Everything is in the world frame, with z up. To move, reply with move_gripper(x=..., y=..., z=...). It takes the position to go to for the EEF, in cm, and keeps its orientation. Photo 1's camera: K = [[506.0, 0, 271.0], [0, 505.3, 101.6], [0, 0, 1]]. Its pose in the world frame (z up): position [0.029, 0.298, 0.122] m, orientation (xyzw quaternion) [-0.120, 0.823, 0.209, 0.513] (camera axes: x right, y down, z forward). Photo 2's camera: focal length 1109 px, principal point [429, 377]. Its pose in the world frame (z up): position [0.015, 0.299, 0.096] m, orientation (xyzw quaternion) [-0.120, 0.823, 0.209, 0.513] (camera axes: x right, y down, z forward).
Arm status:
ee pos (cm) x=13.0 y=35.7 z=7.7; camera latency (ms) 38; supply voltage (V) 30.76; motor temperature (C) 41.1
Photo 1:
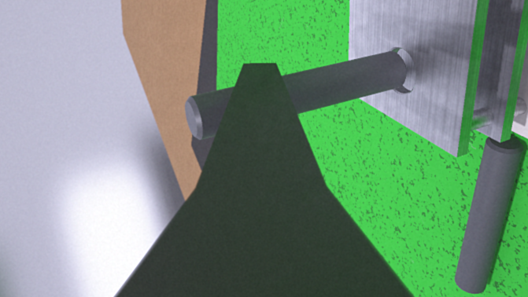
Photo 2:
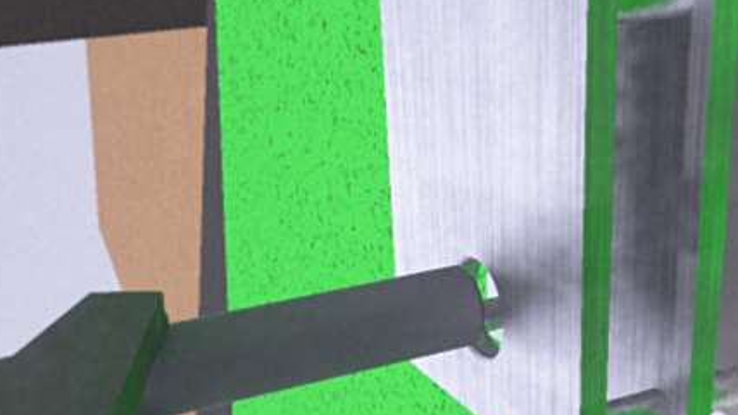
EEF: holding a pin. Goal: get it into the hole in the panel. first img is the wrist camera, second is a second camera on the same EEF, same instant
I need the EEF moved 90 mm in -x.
move_gripper(x=4.0, y=35.7, z=7.7)
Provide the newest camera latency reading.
38 ms
